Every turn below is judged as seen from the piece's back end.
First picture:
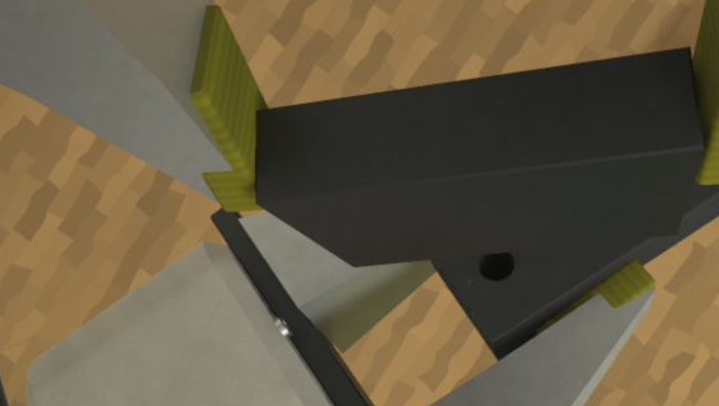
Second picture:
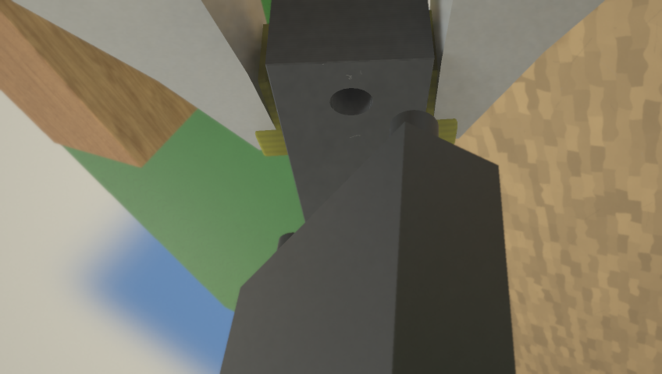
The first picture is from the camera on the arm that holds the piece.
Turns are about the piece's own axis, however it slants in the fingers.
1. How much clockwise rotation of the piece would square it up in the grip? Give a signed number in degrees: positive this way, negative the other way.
+2
